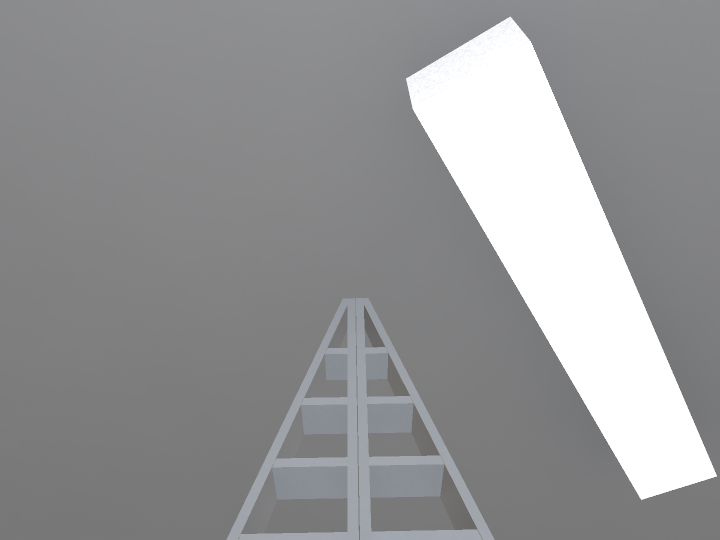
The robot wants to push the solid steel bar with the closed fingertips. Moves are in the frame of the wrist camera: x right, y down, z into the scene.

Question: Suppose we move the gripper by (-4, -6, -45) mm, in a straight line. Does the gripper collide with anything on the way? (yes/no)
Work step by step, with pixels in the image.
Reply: Path of the gripper's tip: (355, 309) to (332, 293)
Height above the table: 14 mm to 47 mm
Nothing is in the way.
Answer: no
